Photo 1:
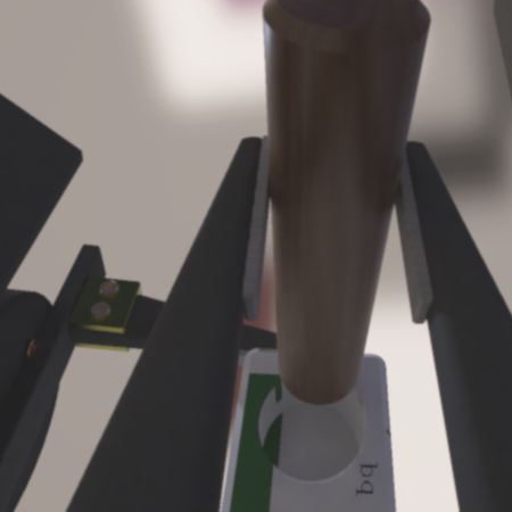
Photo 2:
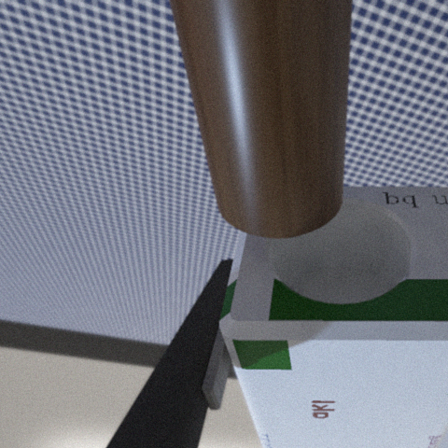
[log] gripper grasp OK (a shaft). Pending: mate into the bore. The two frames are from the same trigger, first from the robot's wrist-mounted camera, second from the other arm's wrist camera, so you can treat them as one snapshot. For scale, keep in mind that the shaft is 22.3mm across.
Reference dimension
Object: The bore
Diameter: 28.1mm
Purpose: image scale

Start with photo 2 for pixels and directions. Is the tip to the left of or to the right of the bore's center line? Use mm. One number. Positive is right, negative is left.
-10.8
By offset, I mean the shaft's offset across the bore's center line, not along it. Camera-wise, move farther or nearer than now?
Nearer
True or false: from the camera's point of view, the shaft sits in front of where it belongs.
False
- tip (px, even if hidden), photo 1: (319, 365)
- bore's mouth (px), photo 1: (311, 420)
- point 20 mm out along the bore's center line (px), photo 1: (313, 386)
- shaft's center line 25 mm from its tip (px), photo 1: (323, 316)
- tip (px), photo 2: (281, 204)
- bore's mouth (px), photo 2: (340, 244)
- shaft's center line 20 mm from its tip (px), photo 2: (271, 94)
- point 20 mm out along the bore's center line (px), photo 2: (342, 153)
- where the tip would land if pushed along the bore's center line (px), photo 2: (285, 239)
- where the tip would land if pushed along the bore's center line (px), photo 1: (318, 380)
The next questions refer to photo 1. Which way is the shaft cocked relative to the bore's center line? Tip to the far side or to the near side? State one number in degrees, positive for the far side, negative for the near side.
1
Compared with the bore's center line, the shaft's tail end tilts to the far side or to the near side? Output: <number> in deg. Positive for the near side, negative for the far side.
1
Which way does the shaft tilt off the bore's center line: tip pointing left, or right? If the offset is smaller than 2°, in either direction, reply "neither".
neither
